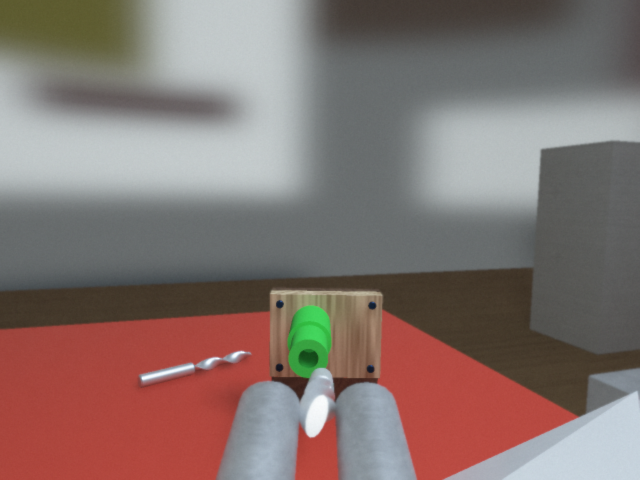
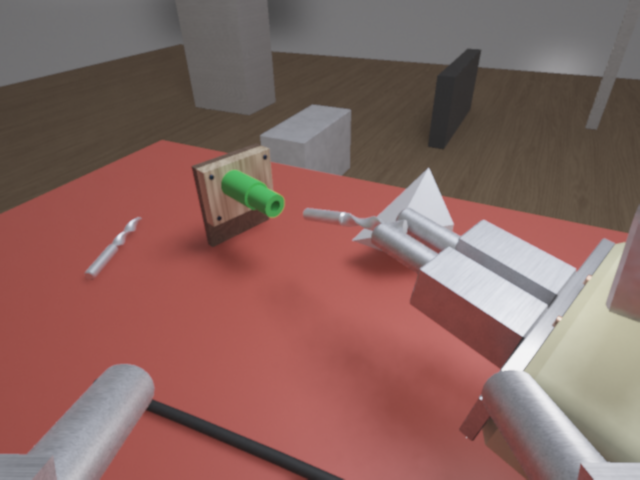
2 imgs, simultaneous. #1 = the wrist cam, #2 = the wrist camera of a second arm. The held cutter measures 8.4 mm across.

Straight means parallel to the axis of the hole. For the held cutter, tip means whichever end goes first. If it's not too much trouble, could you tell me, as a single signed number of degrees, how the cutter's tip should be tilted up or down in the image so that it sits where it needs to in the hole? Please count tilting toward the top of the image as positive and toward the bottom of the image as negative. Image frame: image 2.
+12.0°
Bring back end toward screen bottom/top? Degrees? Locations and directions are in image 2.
Toward screen bottom, 12.0°
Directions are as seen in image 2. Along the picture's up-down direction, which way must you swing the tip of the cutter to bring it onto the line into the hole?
Upward
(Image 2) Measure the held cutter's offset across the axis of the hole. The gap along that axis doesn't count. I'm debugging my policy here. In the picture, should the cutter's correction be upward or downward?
Downward
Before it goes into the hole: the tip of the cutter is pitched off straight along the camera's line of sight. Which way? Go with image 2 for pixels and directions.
Away from the lens
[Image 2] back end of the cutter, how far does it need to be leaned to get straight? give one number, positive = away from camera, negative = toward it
+12.8°
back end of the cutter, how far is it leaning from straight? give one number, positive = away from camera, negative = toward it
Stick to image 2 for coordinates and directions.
-12.8°
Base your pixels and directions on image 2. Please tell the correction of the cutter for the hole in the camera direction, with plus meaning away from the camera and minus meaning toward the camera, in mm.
-3 mm
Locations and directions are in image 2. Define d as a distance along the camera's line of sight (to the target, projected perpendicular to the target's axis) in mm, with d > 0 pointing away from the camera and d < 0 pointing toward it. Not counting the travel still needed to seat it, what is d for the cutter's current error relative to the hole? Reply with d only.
3
